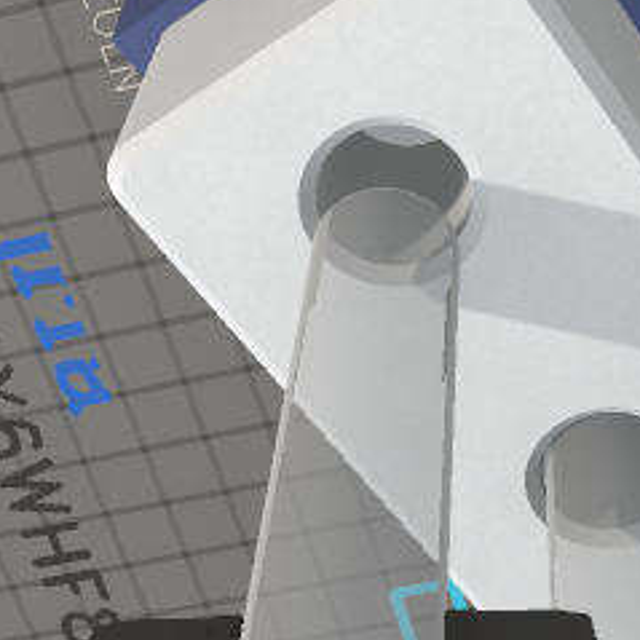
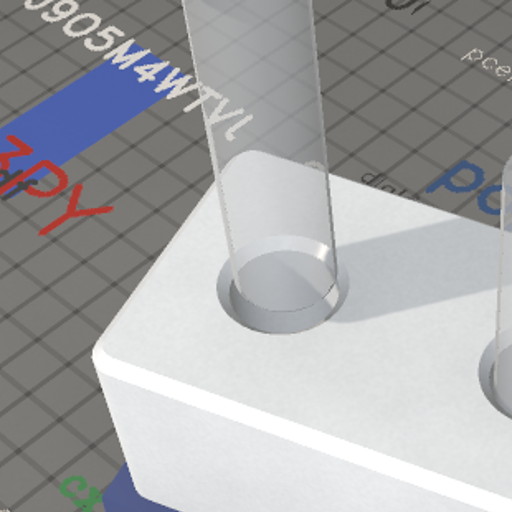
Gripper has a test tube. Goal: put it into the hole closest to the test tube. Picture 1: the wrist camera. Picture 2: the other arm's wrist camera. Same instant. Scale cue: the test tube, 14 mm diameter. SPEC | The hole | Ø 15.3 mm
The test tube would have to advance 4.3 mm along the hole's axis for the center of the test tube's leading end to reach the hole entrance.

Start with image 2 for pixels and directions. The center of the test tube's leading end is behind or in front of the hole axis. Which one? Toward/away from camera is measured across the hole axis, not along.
In front

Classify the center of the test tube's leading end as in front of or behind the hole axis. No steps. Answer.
In front

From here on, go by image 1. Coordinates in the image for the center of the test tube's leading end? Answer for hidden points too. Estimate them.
(386, 249)

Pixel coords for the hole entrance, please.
(393, 203)

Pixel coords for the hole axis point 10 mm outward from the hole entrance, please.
(387, 253)

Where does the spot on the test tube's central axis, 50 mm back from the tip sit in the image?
(350, 581)

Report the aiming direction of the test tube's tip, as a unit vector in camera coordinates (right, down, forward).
[0.02, -0.54, 0.84]

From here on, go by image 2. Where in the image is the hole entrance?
(283, 283)

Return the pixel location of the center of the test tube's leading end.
(286, 276)

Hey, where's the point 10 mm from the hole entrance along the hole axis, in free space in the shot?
(276, 233)

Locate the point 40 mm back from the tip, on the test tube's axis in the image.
(252, 39)

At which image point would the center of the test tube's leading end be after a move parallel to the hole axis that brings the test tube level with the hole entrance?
(289, 297)

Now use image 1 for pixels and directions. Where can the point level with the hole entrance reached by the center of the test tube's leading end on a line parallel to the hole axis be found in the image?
(388, 228)

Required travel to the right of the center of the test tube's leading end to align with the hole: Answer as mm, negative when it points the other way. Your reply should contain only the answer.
0.2
